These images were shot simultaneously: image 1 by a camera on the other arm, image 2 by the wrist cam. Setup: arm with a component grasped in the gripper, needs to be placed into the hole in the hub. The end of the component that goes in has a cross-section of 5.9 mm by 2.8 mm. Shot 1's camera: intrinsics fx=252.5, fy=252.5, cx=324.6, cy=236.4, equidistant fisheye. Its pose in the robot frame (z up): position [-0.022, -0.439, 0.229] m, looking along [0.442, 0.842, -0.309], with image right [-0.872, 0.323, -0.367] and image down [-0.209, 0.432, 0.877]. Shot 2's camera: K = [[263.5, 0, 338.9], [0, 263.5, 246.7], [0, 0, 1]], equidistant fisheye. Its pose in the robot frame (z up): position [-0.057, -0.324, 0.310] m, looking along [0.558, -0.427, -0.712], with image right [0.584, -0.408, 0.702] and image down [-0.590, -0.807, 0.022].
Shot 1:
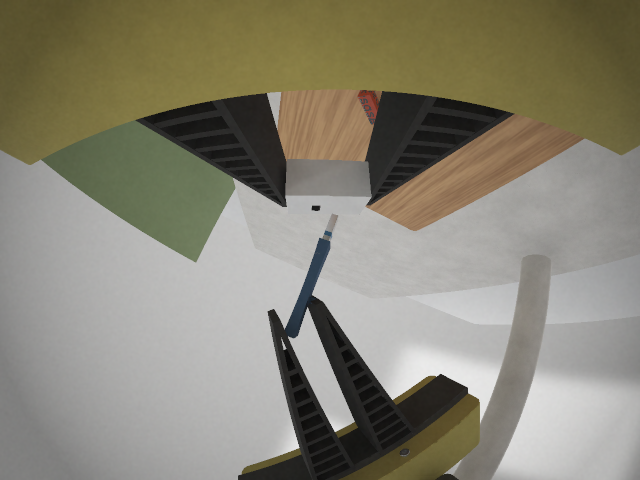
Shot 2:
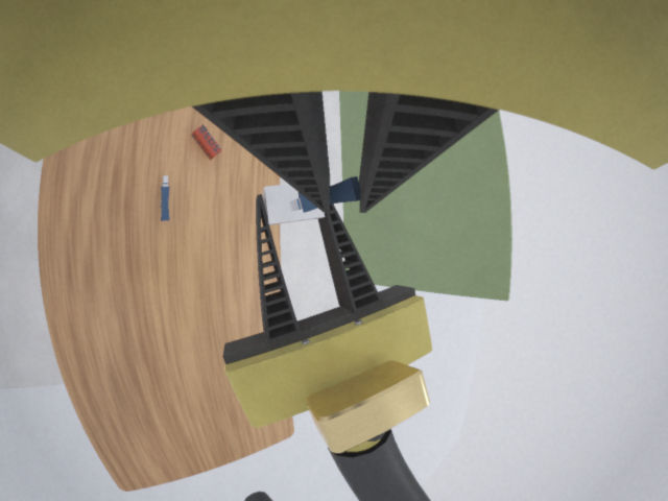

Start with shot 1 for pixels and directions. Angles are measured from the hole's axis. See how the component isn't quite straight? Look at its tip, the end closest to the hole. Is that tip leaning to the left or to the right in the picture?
Right

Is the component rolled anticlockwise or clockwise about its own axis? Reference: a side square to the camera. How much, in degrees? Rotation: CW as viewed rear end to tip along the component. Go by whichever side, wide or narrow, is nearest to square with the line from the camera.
Can't tell exactly from this view: somewhere between 9° clockwise and 23° anticlockwise. I'd look again from closer, or from another side.

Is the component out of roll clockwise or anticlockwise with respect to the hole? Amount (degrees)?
anticlockwise, 8°

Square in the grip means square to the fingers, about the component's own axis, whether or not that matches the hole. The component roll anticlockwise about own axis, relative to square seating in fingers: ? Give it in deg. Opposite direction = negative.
+19

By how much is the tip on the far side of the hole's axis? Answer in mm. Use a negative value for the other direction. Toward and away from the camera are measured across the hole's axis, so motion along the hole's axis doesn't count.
-5

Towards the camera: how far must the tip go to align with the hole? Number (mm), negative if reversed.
-5

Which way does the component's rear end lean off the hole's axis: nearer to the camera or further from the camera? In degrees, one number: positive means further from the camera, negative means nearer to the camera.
-3

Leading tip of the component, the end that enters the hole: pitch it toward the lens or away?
Toward the lens

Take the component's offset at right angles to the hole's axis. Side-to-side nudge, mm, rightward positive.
-8 mm
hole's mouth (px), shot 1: (315,208)
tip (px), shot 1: (335,216)
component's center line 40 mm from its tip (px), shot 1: (299,312)
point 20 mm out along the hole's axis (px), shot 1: (316,254)
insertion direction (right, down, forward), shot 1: [-0.02, -0.97, 0.23]
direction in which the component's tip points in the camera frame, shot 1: [0.34, -0.90, 0.26]
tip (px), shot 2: (292,206)
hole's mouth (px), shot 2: (301,196)
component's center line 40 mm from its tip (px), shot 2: (341,192)
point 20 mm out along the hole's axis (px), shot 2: (310,190)
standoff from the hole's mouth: 6 mm
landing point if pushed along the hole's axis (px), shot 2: (290,207)
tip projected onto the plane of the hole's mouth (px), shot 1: (334,203)

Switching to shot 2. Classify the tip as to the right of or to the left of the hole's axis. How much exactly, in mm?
left, 6 mm

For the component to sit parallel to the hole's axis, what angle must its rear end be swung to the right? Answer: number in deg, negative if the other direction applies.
-21

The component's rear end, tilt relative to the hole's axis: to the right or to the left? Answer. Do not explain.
right

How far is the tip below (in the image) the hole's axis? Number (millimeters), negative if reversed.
+7

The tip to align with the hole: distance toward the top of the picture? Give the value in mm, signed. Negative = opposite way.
+7
